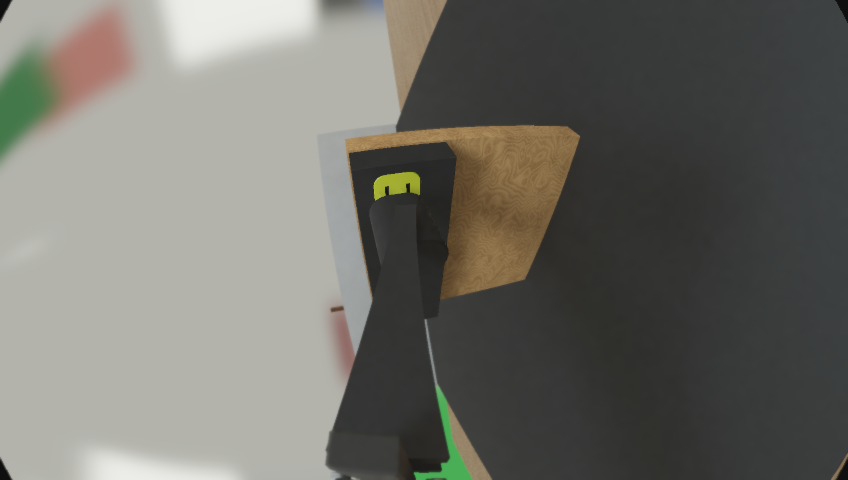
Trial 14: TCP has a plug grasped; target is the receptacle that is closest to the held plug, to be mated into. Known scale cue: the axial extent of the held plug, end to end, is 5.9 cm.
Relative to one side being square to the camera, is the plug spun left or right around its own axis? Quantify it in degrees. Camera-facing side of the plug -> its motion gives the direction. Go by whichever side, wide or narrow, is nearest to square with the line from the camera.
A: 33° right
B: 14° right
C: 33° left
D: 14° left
B
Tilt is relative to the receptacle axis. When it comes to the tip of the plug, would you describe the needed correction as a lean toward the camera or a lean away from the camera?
Toward
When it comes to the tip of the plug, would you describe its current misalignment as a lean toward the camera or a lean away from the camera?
Away
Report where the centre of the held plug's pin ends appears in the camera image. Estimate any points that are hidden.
(391, 193)
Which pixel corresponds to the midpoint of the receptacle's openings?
(397, 189)
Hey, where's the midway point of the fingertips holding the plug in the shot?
(407, 229)
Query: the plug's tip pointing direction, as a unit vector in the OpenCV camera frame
[-0.27, -0.62, 0.74]
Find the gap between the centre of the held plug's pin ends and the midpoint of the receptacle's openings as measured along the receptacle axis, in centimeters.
0.19
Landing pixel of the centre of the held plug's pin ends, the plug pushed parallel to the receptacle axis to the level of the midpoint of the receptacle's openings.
(390, 192)
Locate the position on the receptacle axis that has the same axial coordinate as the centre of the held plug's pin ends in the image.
(398, 191)
